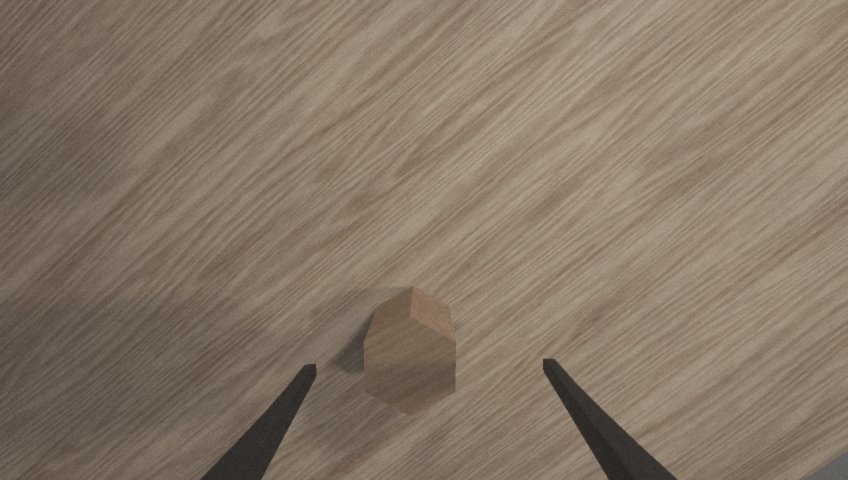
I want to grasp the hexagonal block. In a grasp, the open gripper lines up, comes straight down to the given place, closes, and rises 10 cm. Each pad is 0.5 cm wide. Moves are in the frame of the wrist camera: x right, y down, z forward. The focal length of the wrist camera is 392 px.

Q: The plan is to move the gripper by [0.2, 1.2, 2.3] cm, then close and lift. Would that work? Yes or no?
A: No

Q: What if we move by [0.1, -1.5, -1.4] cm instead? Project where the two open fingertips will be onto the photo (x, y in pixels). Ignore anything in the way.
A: [307, 336] and [559, 330]

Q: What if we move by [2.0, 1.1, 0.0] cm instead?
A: [375, 401] and [601, 396]

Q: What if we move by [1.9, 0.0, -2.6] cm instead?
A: [357, 400] and [639, 394]
